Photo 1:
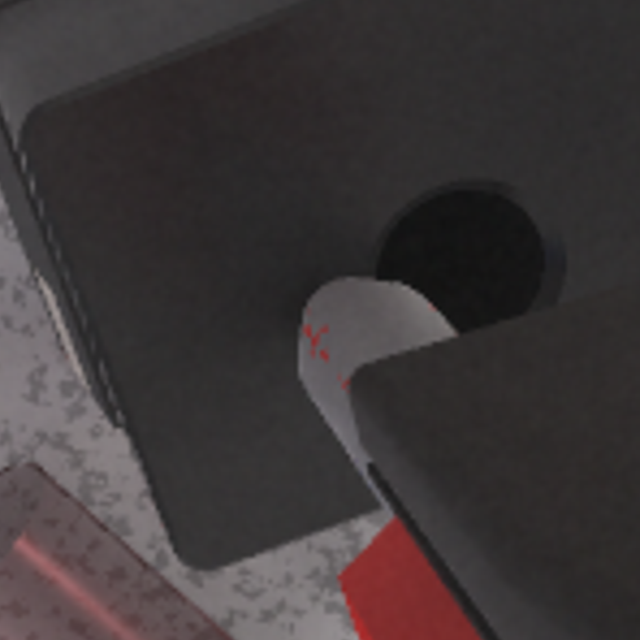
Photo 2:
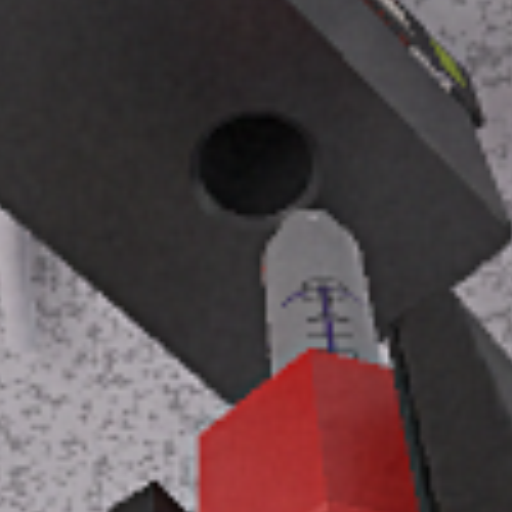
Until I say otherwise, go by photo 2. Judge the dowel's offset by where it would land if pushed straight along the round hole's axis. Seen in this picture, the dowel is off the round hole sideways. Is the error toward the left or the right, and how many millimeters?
Toward the right, 5.5 mm

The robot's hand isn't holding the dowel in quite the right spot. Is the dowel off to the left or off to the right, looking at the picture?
It's off to the right.

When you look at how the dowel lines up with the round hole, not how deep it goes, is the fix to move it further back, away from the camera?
No

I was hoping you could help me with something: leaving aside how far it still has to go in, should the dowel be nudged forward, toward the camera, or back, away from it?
forward

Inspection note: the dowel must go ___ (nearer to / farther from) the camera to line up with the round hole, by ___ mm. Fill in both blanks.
Nearer to, 8.2 mm
